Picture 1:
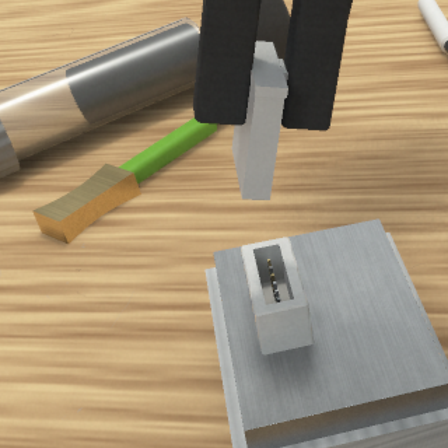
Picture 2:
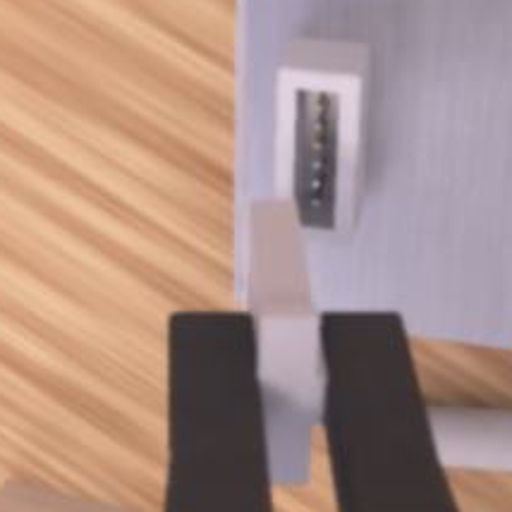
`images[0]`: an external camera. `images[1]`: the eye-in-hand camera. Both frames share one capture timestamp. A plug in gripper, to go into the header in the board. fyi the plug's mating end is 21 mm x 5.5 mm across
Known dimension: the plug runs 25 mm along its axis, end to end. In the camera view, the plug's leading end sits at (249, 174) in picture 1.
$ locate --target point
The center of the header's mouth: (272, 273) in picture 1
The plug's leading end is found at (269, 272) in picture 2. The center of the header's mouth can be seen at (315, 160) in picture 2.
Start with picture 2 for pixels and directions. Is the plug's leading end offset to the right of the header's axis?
No

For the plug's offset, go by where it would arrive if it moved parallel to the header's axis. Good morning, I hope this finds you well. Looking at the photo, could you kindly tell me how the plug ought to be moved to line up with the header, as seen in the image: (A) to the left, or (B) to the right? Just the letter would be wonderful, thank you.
B

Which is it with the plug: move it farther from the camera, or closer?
Move it closer to the camera, 2 mm.

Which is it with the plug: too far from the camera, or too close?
Too far from the camera, 2 mm.

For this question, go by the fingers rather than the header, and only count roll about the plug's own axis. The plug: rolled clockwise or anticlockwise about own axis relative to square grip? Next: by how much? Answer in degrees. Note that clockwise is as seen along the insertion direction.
0°

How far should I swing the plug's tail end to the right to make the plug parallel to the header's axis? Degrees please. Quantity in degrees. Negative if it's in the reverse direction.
-15
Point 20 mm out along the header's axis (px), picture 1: (259, 195)
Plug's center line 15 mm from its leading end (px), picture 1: (258, 108)
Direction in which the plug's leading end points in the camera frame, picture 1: [-0.18, 0.87, 0.46]
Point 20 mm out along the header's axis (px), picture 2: (289, 236)
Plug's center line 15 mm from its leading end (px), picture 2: (278, 348)
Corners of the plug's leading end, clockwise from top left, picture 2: (249, 198), (295, 198), (288, 343), (244, 343)
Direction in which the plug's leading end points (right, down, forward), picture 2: [0.00, -0.43, 0.90]
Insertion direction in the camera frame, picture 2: [0.26, -0.41, 0.87]
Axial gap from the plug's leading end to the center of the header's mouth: 26 mm
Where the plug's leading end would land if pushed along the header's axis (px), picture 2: (305, 169)
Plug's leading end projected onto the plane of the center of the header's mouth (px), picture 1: (267, 278)

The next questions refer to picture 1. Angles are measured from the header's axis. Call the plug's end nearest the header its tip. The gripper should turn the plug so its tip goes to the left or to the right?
So the tip goes to the right.

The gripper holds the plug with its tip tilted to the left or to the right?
The tip is tilted to the left.

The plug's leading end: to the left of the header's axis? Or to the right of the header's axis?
Left
